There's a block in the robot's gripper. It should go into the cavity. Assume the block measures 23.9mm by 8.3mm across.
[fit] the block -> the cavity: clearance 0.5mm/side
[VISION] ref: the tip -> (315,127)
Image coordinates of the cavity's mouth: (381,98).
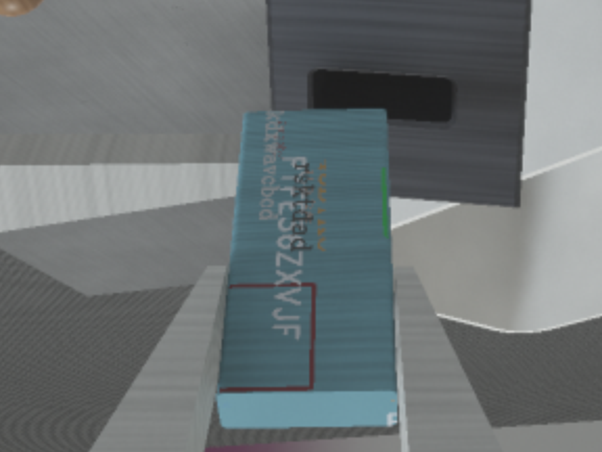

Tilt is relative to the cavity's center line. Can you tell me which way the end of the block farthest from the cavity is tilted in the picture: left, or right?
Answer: Right
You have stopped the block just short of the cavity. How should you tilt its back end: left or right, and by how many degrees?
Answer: Left, 12°
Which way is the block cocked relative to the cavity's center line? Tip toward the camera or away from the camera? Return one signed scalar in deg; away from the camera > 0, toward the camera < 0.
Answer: -10
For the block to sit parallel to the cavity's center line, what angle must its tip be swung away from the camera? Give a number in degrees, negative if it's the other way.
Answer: +10
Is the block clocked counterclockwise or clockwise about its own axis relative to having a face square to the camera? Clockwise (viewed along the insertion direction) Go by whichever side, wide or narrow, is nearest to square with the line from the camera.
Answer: counterclockwise
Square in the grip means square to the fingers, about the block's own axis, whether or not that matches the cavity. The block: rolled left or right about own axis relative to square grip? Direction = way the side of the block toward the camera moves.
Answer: left
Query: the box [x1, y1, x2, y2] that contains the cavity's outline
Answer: [311, 70, 452, 126]
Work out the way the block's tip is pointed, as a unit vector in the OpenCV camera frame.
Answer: [0.00, -0.63, 0.78]
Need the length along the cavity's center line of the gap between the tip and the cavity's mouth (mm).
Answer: 11.9 mm
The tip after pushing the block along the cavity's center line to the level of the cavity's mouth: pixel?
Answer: (328,91)
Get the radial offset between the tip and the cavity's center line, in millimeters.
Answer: 9.5 mm
